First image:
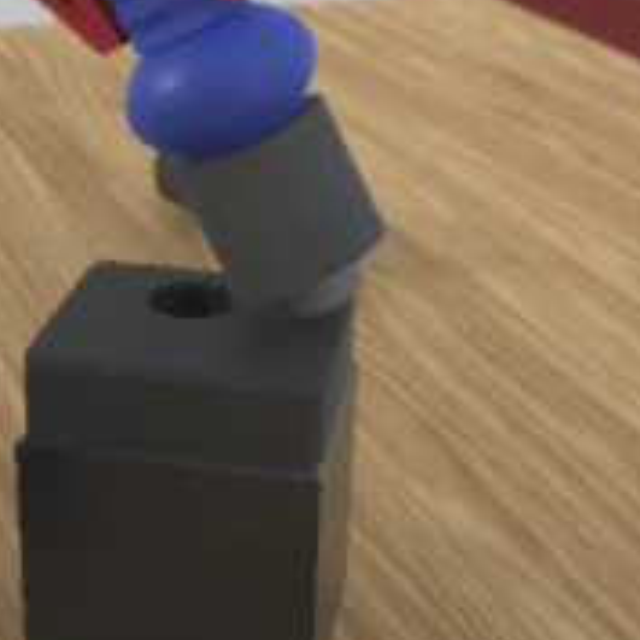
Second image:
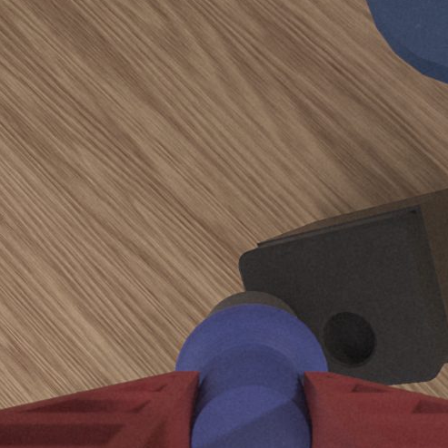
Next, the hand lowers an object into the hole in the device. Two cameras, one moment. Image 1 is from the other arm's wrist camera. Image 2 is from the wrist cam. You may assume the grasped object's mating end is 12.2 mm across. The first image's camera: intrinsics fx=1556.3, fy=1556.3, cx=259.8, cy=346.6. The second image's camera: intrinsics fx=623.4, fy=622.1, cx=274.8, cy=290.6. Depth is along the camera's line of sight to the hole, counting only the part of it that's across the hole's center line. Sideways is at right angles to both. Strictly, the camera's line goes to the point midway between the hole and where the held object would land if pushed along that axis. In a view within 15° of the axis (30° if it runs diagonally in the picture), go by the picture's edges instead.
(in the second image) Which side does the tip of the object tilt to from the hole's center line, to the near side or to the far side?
Far side
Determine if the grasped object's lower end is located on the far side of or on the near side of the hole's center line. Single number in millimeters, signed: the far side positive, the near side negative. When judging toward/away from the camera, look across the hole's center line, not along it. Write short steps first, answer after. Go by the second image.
The second image: tip at (252, 335), hole at (347, 339)
The first image: tip at (329, 297), hole at (191, 298)
Let g be the gap along the axis, d the offset away from the second image's camera, and s the offset downward in the second image
s ≈ -14.3 mm
In the second image it looks 16.4 mm out along the axis: 0.46 g + 0.88 d + 0.09 s = 16.4
In the first image it looks 0.3 mm out along the axis: 0.91 g + 0.08 d + 0.4 s = 0.3
Solving: g = 5.1 mm, d = 17.4 mm
Final answer: +17.4
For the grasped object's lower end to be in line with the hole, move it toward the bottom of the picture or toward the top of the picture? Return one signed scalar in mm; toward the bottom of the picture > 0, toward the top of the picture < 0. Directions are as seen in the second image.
+14.3
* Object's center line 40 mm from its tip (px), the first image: (204, 49)
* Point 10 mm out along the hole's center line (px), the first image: (191, 238)
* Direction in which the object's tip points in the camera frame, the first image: [0.44, 0.85, 0.28]
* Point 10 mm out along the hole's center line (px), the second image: (331, 353)
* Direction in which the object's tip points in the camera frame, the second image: [-0.03, -0.16, 0.99]
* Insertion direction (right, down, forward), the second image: [0.44, -0.24, 0.87]
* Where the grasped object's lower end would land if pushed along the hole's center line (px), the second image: (261, 329)
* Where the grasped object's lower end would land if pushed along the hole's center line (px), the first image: (327, 328)
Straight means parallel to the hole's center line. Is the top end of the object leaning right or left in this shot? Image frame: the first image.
Left.
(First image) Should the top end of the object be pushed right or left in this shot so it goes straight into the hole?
Right.
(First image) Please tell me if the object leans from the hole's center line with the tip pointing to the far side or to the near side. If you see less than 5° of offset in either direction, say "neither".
Near side
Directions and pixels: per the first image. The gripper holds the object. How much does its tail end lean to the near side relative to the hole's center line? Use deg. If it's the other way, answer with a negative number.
-8
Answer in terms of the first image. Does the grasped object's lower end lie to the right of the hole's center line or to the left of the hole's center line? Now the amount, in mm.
Right, 20.5 mm
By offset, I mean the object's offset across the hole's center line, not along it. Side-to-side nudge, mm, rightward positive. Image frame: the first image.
-20.5 mm
